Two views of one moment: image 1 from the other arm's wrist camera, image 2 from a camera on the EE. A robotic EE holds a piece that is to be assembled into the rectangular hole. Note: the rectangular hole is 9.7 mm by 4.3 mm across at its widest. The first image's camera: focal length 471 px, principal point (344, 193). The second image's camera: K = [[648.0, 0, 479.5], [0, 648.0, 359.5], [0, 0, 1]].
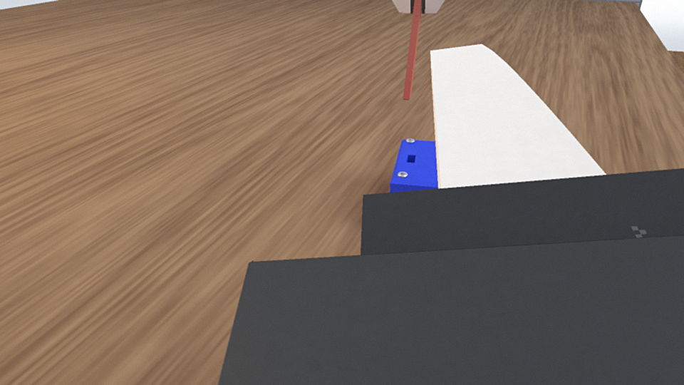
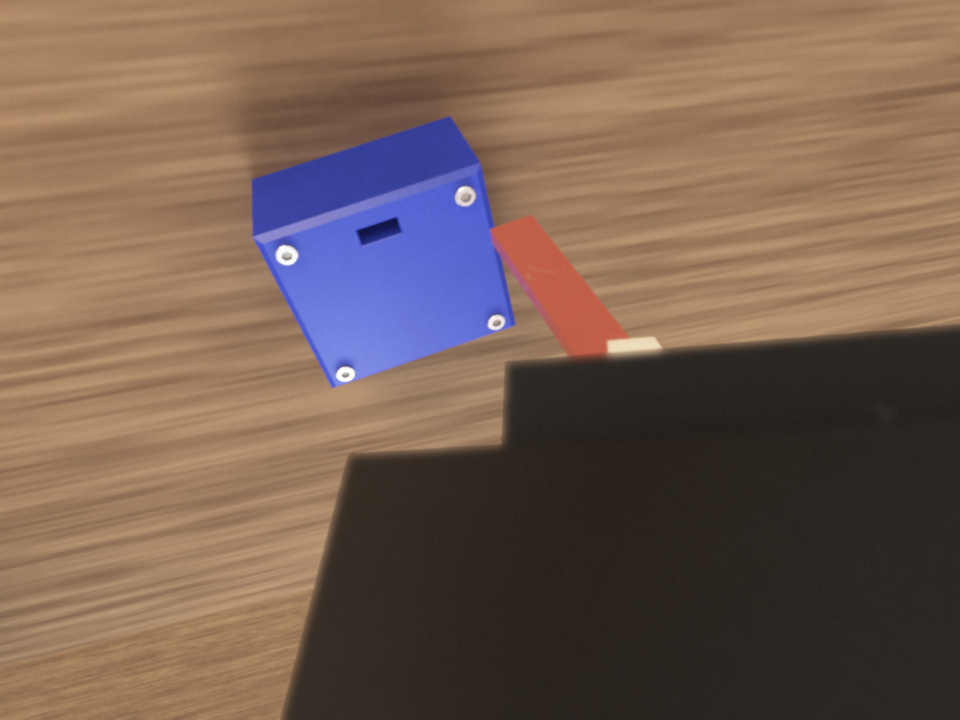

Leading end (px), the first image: (406, 98)
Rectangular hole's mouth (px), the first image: (411, 158)
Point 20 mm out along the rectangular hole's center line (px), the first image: (413, 123)
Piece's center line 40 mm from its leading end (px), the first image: (416, 22)
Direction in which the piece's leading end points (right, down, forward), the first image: [-0.06, 0.89, 0.45]
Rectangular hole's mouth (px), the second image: (379, 232)
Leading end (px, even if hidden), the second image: (510, 227)
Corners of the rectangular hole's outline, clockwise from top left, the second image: (356, 230), (396, 217), (402, 233), (362, 246)
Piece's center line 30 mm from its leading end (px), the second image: (578, 319)
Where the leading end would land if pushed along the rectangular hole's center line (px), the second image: (478, 175)
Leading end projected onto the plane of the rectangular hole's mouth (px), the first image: (404, 139)

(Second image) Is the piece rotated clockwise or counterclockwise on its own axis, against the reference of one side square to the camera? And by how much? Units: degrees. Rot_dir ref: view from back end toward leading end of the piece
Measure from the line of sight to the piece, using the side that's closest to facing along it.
Clockwise, 23°

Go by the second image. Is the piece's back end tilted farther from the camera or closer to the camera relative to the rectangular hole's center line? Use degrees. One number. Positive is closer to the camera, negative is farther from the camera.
-4

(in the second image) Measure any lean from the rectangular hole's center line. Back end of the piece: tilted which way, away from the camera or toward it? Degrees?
Away from the camera, 4°

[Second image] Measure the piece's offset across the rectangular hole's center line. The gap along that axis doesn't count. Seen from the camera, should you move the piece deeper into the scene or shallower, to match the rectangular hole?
Deeper

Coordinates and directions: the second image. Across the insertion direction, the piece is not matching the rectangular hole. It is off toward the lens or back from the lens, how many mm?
Toward the lens, 2.7 mm.

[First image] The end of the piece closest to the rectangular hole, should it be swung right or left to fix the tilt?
It should be swung right.

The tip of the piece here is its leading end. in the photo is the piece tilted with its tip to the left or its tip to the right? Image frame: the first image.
left
